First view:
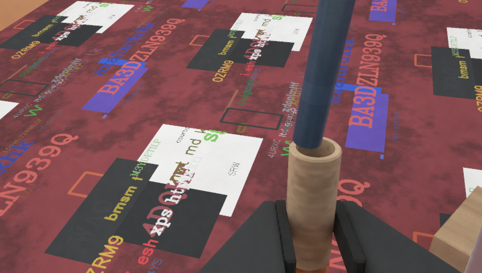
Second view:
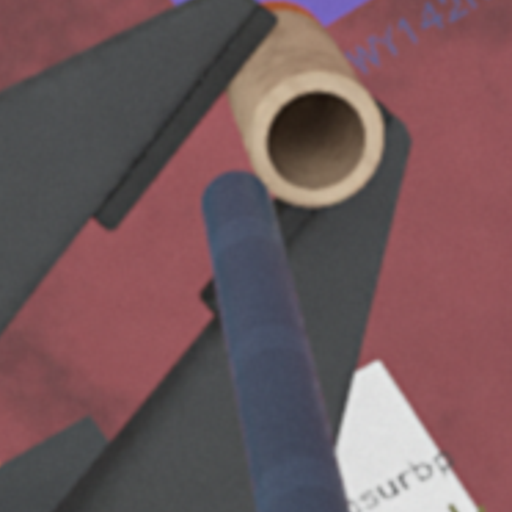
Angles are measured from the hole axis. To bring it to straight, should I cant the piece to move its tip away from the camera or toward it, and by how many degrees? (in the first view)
Tip toward the camera, 5°

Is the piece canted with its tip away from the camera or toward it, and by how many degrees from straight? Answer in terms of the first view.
Tip away from the camera, 5°

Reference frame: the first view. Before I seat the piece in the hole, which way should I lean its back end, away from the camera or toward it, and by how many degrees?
Away from the camera, by 5 degrees.

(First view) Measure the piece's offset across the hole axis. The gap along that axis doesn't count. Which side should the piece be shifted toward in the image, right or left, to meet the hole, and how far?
Right, 1.8 mm

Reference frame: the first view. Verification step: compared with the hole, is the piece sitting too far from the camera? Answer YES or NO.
NO

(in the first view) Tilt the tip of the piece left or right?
Right
